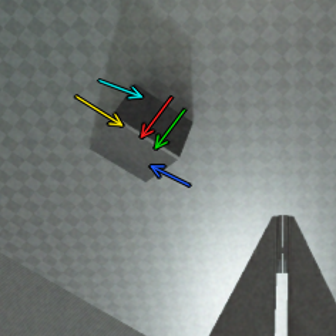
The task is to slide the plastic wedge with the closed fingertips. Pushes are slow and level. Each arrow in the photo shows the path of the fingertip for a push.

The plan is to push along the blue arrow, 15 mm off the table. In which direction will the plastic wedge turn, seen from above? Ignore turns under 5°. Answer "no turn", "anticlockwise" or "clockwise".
clockwise
